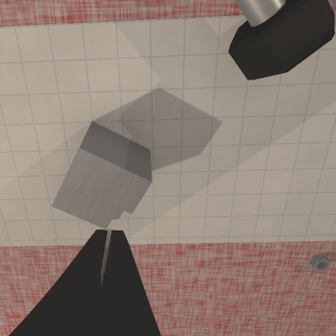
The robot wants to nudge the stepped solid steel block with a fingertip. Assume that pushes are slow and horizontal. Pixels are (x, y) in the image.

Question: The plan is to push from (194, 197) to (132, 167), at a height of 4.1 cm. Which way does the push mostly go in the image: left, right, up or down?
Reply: left

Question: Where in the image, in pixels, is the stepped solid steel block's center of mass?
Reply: (104, 173)

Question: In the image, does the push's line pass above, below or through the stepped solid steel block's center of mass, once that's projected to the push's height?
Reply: Above it

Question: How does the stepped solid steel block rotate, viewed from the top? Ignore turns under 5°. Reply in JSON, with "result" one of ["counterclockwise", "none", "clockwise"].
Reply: {"result": "counterclockwise"}
